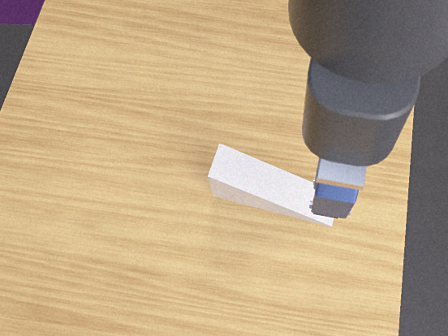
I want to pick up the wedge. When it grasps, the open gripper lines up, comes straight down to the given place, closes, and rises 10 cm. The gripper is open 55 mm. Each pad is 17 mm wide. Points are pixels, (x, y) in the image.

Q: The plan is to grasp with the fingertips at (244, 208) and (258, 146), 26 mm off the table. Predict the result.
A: It's held firmly, and lifts cleanly.
